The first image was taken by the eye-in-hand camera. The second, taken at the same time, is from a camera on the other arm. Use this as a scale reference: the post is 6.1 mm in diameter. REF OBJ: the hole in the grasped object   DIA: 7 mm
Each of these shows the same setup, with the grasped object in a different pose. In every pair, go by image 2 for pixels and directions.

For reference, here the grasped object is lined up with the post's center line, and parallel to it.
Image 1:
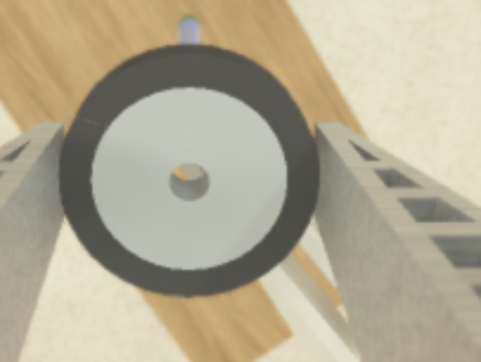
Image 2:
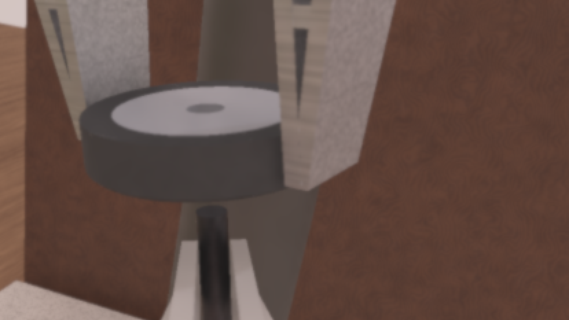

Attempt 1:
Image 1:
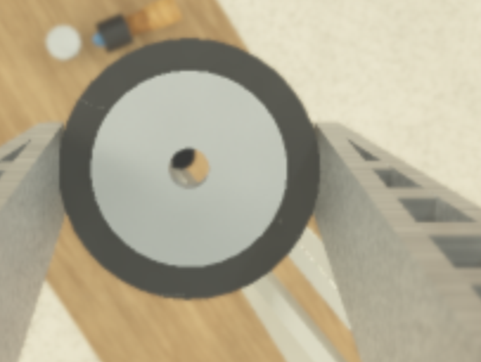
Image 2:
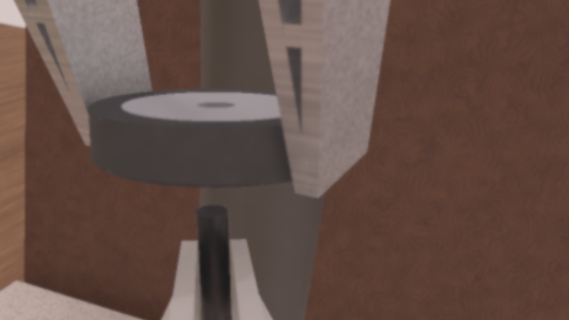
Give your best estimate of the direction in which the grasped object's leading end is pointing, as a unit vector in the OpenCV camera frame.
[-0.01, 0.96, 0.28]
